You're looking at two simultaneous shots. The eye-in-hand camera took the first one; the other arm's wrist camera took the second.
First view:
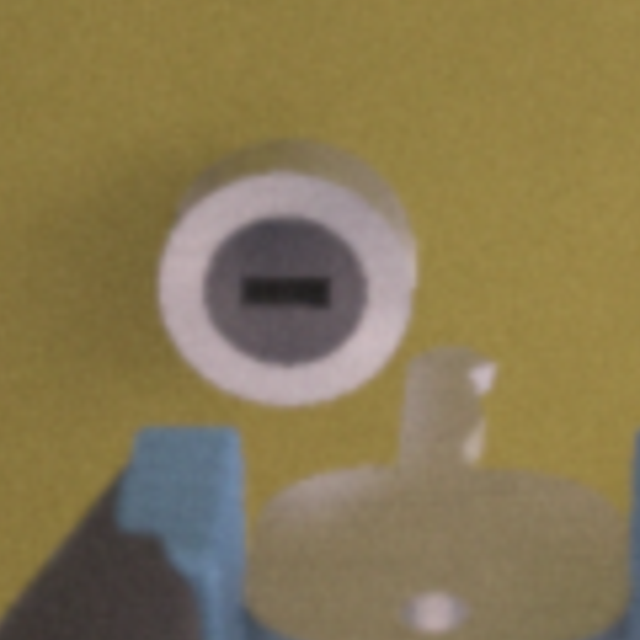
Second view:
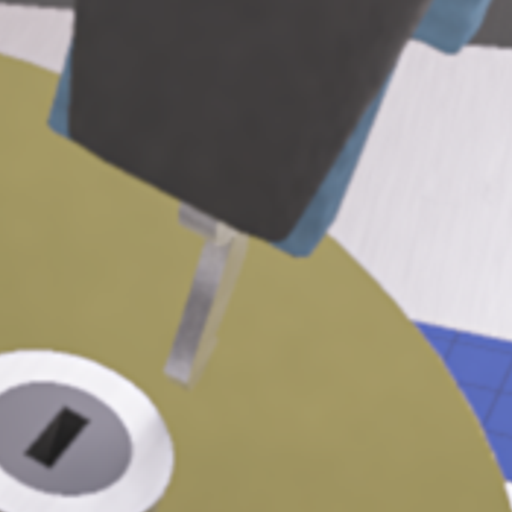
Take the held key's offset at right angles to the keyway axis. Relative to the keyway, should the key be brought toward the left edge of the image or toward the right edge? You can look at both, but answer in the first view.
It should be brought toward the left edge.
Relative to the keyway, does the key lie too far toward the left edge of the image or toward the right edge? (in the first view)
It lies too far toward the right edge.
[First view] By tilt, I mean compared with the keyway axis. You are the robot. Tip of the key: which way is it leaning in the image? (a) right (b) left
a
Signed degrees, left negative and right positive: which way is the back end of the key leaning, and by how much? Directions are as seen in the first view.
-2°
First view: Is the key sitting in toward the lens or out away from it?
out
